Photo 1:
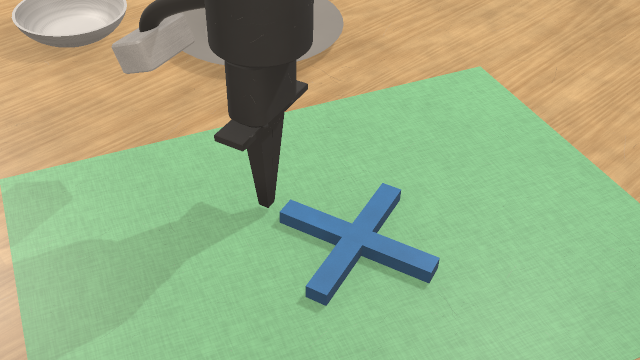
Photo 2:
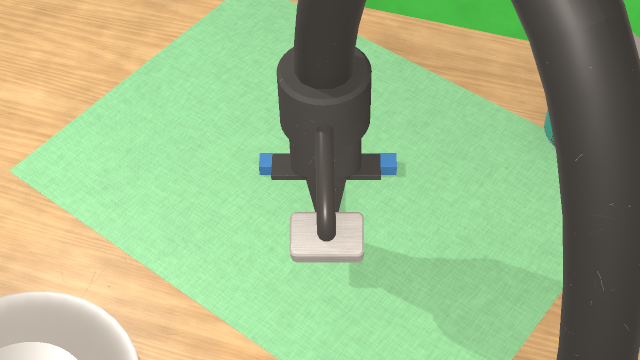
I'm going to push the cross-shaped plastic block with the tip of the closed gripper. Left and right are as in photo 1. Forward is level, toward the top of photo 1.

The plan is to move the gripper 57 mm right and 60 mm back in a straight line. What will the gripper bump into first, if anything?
The cross-shaped plastic block
